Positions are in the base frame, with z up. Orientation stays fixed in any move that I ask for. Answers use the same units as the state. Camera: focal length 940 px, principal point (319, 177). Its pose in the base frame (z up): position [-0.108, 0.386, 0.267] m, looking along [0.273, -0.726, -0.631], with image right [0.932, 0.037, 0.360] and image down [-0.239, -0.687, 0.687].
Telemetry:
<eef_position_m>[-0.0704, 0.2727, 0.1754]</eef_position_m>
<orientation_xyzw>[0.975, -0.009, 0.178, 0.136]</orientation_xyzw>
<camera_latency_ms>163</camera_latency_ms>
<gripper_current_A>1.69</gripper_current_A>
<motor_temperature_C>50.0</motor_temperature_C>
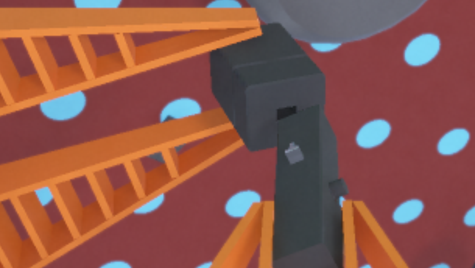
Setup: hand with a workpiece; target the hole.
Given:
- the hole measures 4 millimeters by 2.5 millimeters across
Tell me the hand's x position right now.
-0.0704
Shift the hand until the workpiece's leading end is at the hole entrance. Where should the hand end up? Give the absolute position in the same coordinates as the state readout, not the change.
[-0.0743, 0.2729, 0.1745]
